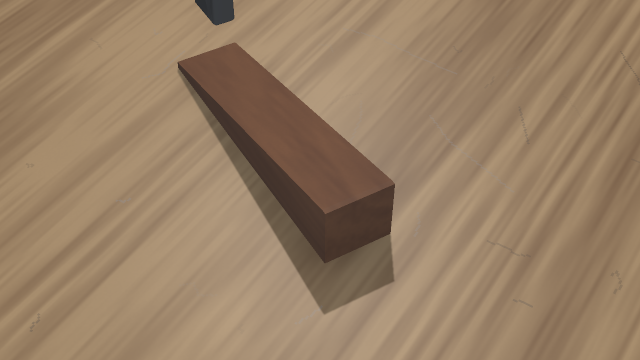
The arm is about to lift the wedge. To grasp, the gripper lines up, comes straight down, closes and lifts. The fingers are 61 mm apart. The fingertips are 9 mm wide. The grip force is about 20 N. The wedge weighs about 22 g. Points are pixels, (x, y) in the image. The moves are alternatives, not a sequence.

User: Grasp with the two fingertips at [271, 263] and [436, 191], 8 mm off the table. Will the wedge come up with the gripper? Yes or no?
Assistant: Yes

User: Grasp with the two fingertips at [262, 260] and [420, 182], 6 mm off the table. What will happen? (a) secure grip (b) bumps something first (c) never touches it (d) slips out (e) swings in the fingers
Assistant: a

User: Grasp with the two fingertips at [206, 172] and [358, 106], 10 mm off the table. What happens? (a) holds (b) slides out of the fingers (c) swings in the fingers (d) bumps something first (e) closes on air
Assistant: a

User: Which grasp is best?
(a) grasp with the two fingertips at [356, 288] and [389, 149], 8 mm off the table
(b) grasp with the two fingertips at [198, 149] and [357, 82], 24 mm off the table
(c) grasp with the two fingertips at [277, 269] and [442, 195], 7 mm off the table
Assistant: (c)

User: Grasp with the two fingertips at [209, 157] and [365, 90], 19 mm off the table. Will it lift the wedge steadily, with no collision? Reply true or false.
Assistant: false

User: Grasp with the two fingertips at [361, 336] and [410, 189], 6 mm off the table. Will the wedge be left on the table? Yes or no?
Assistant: Yes

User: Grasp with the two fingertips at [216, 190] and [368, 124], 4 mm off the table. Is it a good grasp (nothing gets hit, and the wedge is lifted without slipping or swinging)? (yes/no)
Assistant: yes

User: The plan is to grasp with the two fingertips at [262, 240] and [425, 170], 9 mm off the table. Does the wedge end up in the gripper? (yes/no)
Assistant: yes
